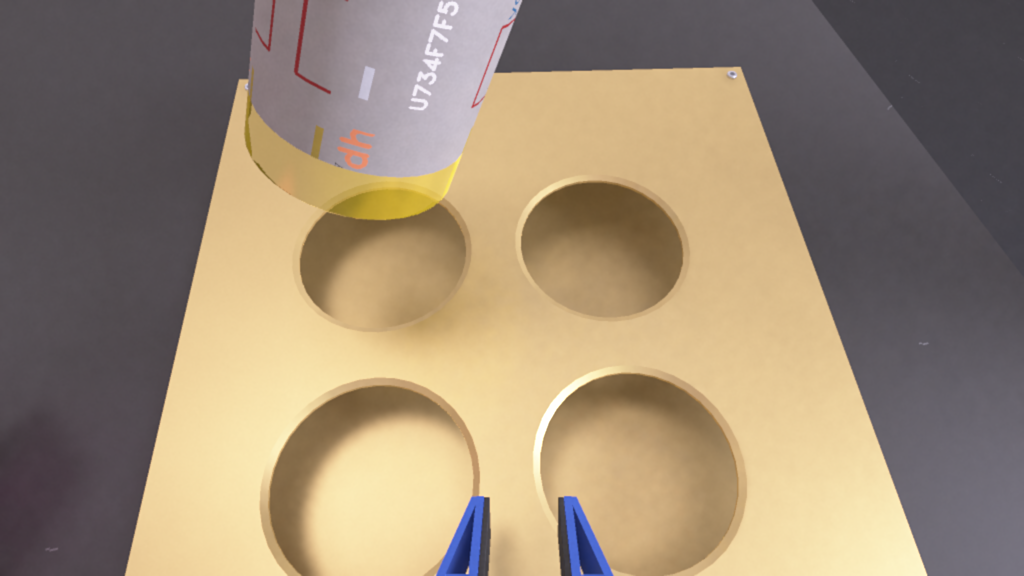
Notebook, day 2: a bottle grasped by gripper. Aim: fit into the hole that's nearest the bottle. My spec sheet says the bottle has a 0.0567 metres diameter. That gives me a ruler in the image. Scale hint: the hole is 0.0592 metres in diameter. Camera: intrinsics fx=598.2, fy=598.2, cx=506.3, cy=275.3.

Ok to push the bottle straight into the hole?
No. Swing the bottle's top 23.5 deg left and 7.2 deg to the near side, pivoting on its leading end. Then guide it straight in.
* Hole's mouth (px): (382, 251)
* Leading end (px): (353, 154)
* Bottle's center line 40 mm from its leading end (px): (384, 21)
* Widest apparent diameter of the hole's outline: 169 px
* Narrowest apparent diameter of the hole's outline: 139 px
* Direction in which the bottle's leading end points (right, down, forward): [-0.36, 0.66, 0.66]
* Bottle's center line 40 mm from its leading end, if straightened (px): (317, 34)
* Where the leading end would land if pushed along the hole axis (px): (381, 250)
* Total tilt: 24.6 deg
